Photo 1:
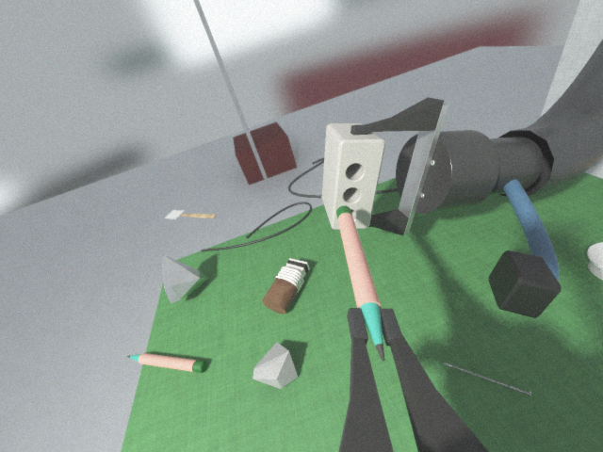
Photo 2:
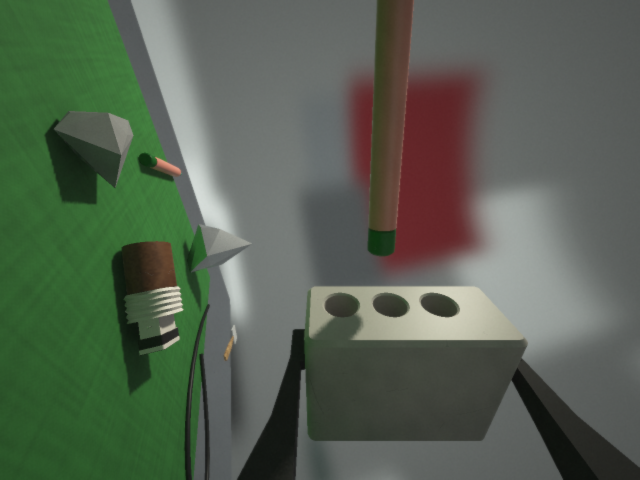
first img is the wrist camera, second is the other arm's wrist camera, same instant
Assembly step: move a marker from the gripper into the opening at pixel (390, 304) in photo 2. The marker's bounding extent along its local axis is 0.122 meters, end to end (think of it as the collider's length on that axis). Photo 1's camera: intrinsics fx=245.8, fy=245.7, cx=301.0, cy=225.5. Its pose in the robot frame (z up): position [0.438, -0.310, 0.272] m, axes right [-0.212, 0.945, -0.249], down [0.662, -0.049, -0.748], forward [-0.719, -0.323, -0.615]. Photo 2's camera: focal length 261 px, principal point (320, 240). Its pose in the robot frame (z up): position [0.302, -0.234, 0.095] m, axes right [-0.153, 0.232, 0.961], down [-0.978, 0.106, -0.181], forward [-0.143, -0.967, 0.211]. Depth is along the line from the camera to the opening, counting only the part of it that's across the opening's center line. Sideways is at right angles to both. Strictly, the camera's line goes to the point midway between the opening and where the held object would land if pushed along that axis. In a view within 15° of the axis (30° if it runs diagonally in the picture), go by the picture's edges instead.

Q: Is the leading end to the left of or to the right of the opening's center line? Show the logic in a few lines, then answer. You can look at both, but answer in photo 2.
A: Leading end at (380, 251), opening at (390, 304)
Gap along the axis ≈ 20.4 mm
Pushed straight in, it lands at (376, 288)
Its miss has a component of 15.3 px left
Scale that way ≈ 2.19 px/mm
Offset = 15.3 / 2.19 = 7.0 mm
Answer: left

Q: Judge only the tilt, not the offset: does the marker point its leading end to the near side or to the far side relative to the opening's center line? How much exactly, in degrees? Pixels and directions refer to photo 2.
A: 4° to the near side

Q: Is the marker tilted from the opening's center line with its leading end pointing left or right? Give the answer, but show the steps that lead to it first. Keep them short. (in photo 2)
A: Leading end at (380, 251)
50 mm back along its center line: (387, 134)
If it were straight, that would be at (393, 134)
The difference has a component of 6.8 px left
At about 2.67 px/mm, that's 6.8 / 2.67 = 2.5 mm
Its tail end leans asin(2.5 / 50) = 3° that way, so its leading end points right
Answer: right

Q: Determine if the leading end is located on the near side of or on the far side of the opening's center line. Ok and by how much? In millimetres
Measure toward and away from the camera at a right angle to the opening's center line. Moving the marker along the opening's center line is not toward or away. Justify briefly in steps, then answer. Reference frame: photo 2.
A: Photo 2: leading end at (380, 251), opening at (390, 304)
Photo 1: leading end at (343, 211), opening at (351, 195)
Let g be the gap along the axis, d the offset away from photo 2's camera, and s the offset to the right in photo 2
s ≈ -7.0 mm
In photo 2 it looks 22.4 mm out along the axis: 0.79 g + 0.61 d + 0.02 s = 22.4
In photo 1 it looks 7.9 mm out along the axis: 0.52 g - 0.64 d - 0.56 s = 7.9
Solving: g = 20.5 mm, d = 10.4 mm
Answer: 10.4 mm to the far side
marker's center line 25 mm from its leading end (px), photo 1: (348, 228)
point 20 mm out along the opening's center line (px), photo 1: (357, 206)
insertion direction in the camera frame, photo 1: [-0.08, -0.55, 0.83]
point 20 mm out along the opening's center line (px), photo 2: (395, 266)
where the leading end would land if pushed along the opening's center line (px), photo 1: (338, 199)

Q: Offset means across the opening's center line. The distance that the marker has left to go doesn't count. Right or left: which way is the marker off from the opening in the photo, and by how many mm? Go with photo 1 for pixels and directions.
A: Left, 12.3 mm

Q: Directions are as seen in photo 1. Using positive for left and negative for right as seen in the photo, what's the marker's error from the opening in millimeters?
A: +12.3 mm
